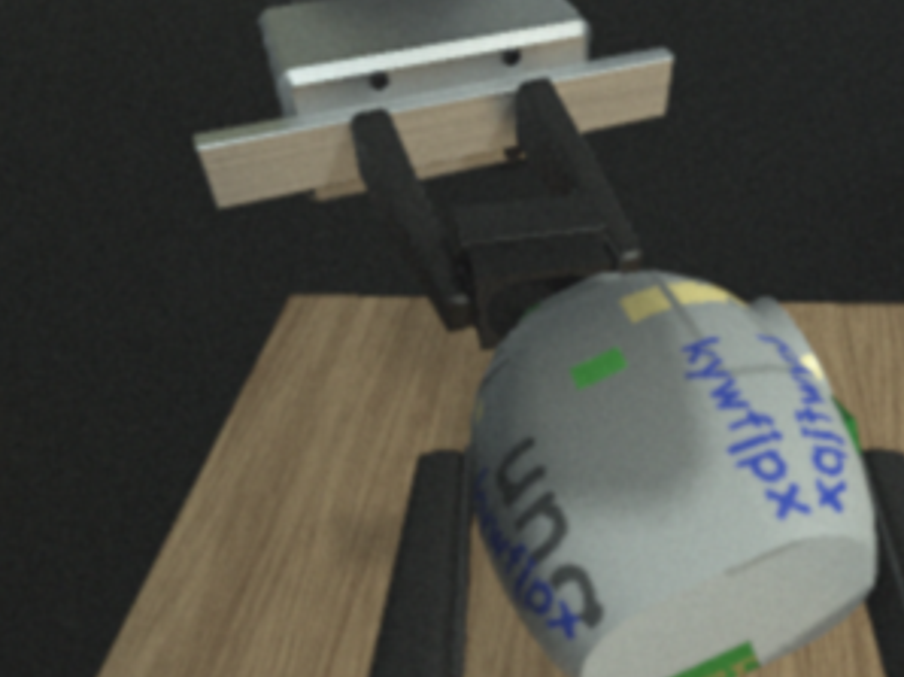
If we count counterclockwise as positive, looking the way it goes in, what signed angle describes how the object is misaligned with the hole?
21°
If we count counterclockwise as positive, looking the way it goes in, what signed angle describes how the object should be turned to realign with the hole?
-21°
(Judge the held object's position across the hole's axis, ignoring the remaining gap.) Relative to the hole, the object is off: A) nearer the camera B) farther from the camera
A
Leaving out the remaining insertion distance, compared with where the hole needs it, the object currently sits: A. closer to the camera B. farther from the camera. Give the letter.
A
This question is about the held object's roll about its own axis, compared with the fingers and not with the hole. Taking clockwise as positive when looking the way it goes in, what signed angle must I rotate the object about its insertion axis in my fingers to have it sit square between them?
22°
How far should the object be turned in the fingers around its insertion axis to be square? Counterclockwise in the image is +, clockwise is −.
-22°
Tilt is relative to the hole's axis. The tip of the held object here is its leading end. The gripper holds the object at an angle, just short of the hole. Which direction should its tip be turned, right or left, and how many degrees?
Right, 4 degrees
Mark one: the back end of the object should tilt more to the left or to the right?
left
